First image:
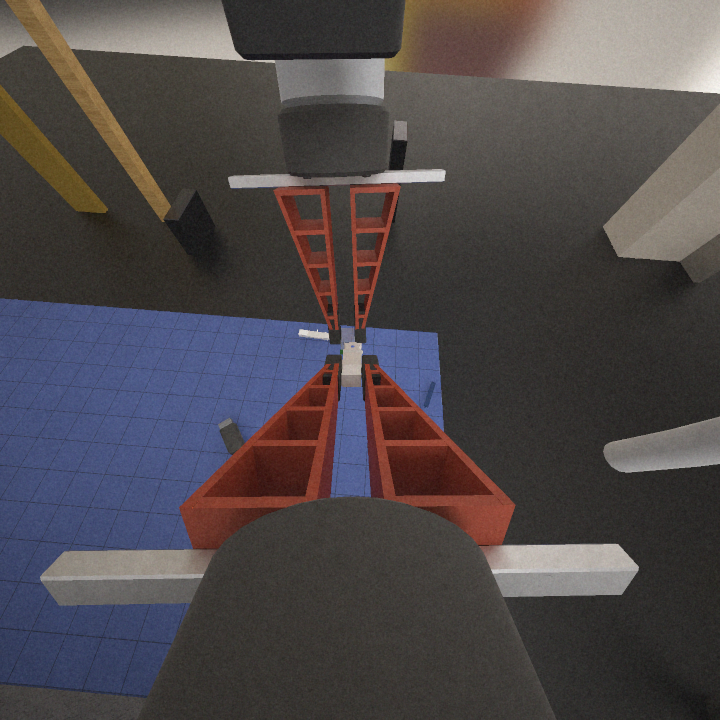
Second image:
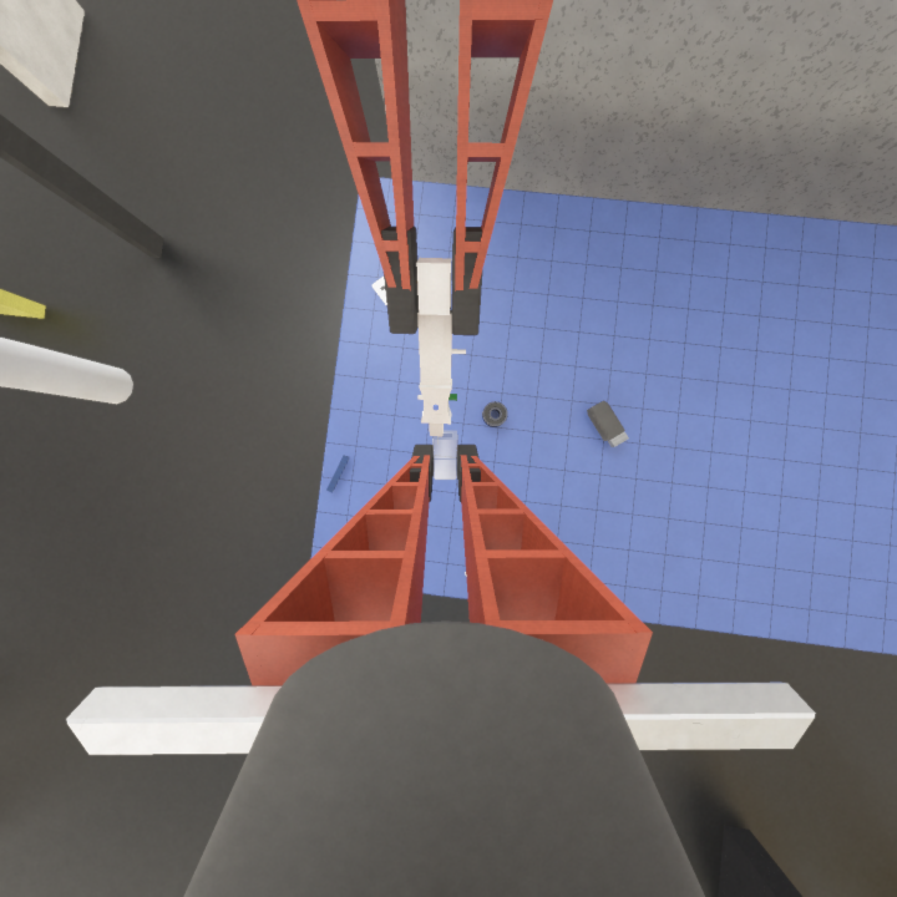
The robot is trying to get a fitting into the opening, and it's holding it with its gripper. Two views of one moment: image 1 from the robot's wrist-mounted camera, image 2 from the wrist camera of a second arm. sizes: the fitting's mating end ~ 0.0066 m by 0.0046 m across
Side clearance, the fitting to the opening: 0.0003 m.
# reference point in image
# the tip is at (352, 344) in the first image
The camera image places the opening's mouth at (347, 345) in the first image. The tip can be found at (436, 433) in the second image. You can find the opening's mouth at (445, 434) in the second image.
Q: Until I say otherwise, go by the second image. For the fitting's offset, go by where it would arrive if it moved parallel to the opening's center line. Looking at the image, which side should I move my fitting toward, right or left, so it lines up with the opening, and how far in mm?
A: Right, 4.3 mm
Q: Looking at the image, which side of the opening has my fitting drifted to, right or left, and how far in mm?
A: Left, 4.3 mm
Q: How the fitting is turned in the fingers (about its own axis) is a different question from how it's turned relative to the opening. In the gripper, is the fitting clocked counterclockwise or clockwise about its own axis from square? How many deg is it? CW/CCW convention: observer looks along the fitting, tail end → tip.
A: Hard to tell from this view: probably between 14 degrees clockwise and 22 degrees counterclockwise. I'd look again from closer, or from another side.
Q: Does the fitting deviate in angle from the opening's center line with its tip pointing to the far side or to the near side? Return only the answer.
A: Far side
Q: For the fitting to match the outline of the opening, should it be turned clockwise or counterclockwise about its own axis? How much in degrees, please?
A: Can't tell exactly from this view: probably between 15 degrees clockwise and 20 degrees counterclockwise. A closer look or another angle would help.
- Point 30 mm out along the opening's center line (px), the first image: (347, 364)
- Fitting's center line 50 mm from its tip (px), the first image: (351, 365)
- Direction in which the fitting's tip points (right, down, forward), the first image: [-0.01, -0.33, 0.94]
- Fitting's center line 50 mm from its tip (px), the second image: (435, 335)
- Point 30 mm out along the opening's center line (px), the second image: (445, 376)
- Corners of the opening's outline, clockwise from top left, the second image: (438, 432), (452, 432), (452, 437), (438, 437)
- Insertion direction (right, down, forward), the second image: [-0.01, 0.88, 0.48]
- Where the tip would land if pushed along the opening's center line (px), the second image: (436, 436)
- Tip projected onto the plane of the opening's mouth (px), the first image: (352, 343)
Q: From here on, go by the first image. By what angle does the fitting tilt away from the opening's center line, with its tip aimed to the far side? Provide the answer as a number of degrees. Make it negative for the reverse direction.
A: 13
